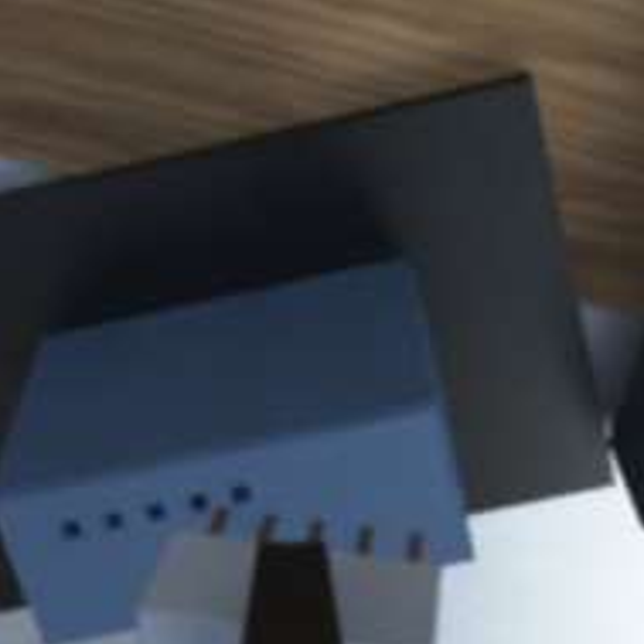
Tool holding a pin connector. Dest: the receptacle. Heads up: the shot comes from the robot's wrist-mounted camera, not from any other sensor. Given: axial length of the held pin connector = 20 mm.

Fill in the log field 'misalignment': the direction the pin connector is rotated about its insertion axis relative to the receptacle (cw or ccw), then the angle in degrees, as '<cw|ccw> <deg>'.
cw 14.0
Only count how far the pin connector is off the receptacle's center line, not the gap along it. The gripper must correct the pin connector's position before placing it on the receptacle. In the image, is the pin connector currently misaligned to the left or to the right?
To the right
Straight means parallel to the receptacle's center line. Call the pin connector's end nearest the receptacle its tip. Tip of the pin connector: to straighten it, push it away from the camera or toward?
Toward
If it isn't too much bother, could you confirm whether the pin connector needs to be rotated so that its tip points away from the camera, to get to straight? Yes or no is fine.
No
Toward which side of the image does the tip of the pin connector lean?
Right
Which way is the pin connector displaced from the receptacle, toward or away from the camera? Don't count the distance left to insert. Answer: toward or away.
toward
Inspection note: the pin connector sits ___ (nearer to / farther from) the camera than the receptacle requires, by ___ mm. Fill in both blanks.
Nearer to, 9 mm
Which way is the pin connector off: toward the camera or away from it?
Toward the camera, 9 mm.
